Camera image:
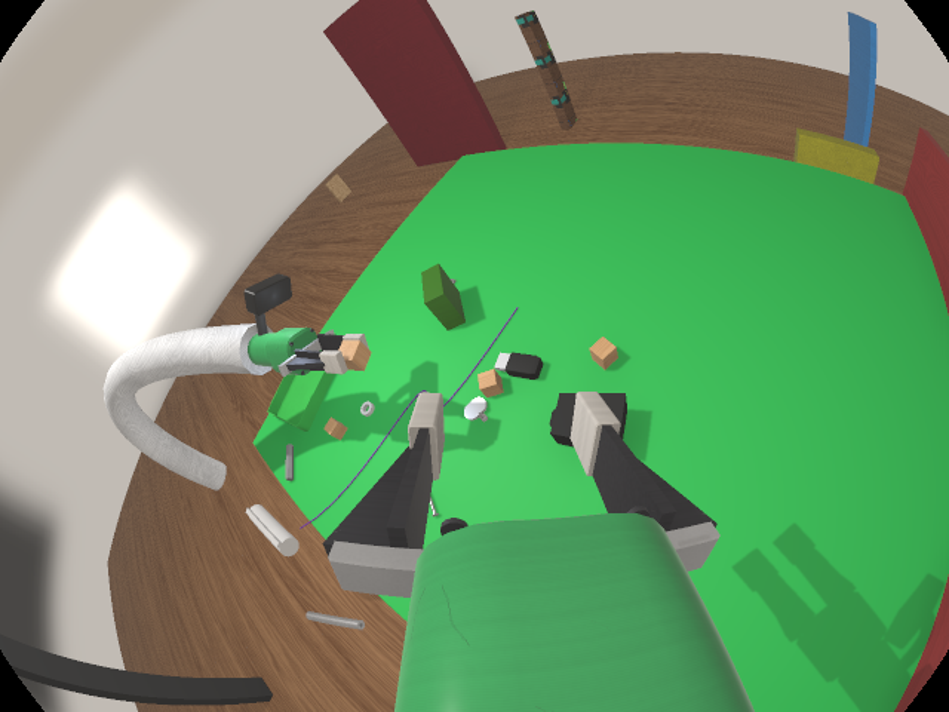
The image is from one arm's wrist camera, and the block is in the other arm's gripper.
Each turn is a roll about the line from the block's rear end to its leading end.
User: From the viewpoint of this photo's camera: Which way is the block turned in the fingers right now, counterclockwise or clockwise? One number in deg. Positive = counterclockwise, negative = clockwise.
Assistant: 31

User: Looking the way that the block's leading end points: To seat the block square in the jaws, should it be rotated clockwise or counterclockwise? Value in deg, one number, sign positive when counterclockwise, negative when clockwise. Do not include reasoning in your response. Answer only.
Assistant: 31

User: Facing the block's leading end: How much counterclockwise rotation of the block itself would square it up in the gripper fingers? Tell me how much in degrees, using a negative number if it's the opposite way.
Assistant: -31
